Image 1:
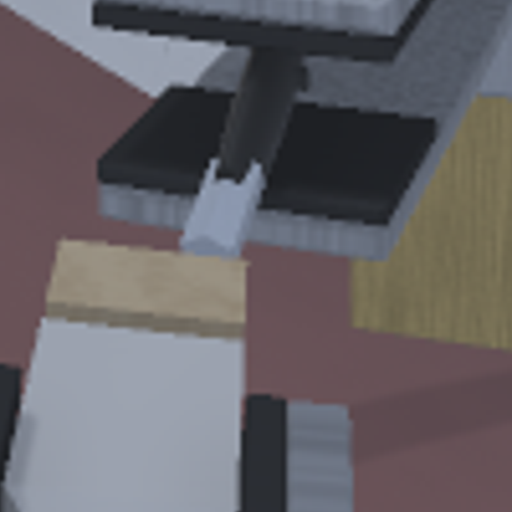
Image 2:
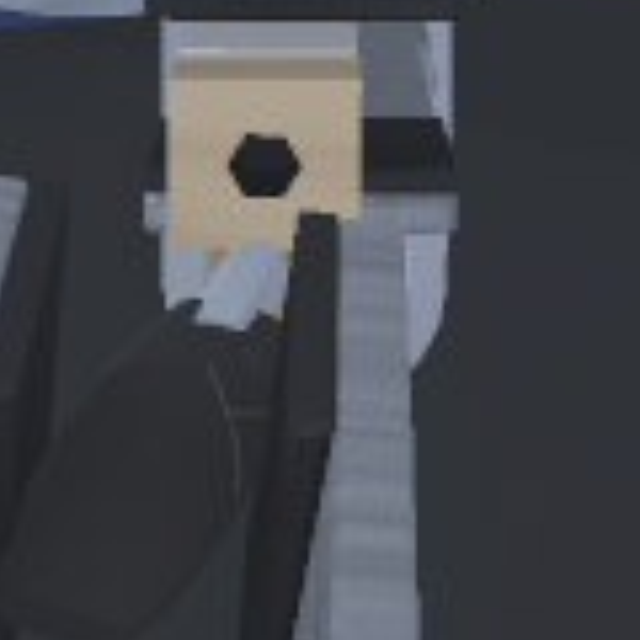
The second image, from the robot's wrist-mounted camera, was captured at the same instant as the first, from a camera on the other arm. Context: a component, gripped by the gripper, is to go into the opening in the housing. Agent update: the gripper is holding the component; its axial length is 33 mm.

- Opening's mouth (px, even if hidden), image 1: (144, 330)
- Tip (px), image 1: (206, 258)
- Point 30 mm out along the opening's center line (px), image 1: (173, 115)
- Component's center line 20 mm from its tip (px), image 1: (270, 82)
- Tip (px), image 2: (258, 266)
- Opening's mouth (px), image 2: (264, 166)
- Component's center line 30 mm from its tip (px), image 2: (83, 585)
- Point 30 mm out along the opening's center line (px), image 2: (243, 343)
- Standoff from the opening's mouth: 9 mm
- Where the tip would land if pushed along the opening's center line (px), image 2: (263, 217)
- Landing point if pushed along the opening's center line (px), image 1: (200, 336)
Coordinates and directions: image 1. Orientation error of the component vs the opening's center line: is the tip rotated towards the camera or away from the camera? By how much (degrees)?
Away, 12°
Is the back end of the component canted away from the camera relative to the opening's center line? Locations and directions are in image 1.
No
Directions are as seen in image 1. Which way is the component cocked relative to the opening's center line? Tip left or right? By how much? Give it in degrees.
Left, 10°
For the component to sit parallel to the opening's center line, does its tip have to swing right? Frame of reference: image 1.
Yes
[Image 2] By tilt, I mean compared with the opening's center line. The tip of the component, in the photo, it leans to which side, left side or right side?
right
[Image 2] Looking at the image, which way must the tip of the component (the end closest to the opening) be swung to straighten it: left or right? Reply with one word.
left
